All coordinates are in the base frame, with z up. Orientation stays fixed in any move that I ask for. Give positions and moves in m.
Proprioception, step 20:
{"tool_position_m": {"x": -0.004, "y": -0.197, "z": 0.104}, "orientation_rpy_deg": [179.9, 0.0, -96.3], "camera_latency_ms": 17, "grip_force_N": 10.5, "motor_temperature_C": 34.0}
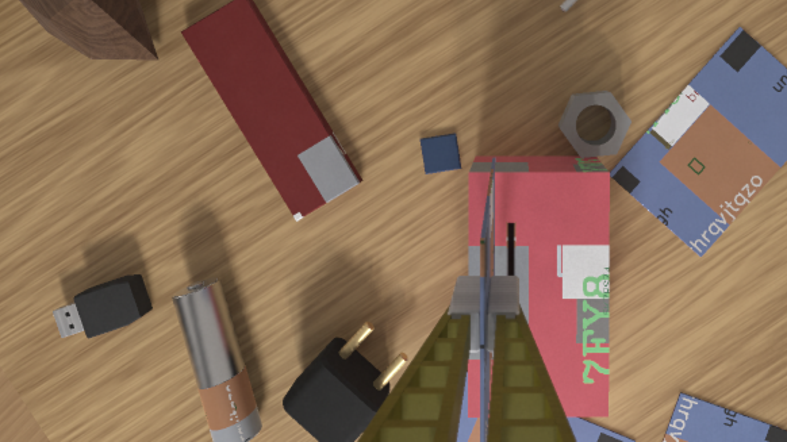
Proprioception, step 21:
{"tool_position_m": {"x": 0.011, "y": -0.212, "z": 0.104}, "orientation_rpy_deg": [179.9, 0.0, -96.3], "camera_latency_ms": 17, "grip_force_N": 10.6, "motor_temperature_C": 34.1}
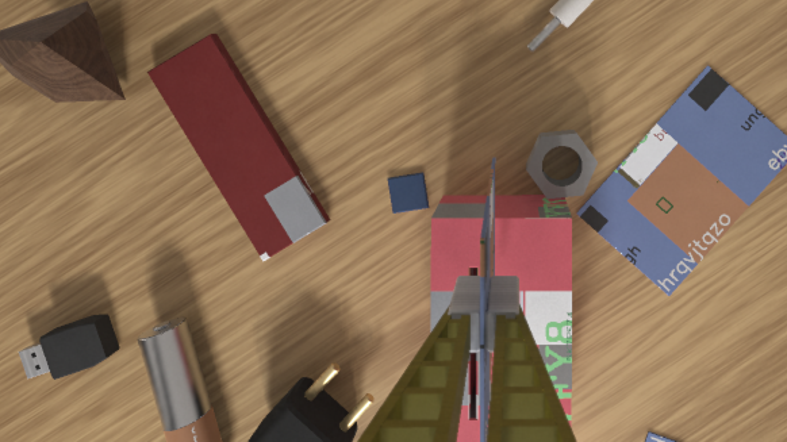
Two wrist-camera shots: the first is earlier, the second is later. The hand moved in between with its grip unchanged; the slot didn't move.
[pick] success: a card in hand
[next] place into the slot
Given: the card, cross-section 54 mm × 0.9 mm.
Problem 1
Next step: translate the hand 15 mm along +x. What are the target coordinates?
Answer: {"x": 0.026, "y": -0.212, "z": 0.104}
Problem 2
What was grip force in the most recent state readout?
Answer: 10.6 N
